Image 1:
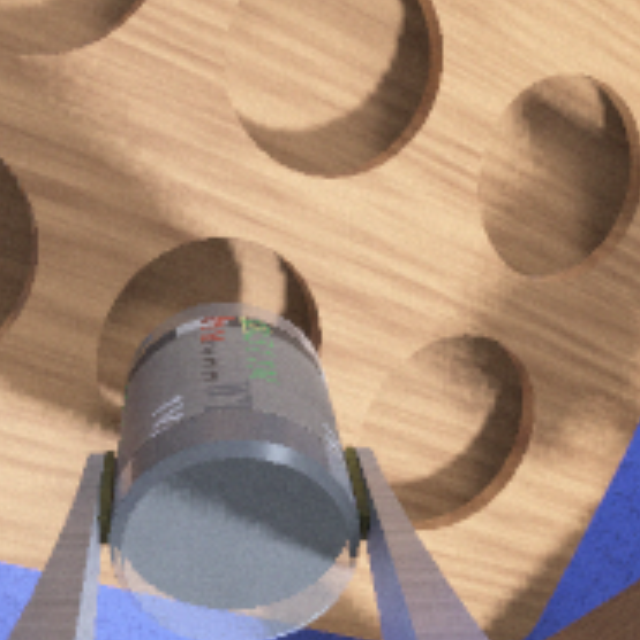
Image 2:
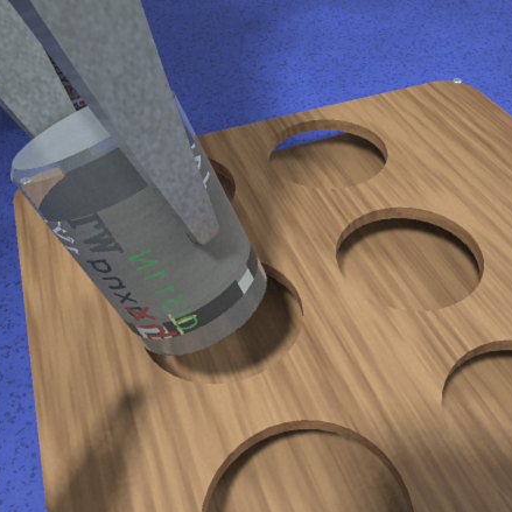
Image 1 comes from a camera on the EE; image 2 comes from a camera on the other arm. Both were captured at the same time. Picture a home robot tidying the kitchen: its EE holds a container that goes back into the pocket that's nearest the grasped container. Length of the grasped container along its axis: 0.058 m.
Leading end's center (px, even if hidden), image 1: [224, 390]
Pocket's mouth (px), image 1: [212, 354]
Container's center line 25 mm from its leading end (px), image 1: [229, 451]
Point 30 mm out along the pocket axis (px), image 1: [271, 403]
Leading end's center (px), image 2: [204, 307]
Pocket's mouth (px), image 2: [222, 314]
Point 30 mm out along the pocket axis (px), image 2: [207, 244]
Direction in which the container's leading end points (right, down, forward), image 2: [0.33, 0.70, 0.63]
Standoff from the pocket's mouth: 7.8 mm
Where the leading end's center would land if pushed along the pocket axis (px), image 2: [208, 323]
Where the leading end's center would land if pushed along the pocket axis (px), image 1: [210, 377]

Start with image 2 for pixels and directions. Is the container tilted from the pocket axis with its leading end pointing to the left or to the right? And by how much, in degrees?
16 degrees right

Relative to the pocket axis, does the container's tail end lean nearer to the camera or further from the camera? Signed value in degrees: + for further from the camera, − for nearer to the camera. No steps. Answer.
14

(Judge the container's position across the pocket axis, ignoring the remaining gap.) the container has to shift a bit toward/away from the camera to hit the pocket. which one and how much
away, 2.4 mm
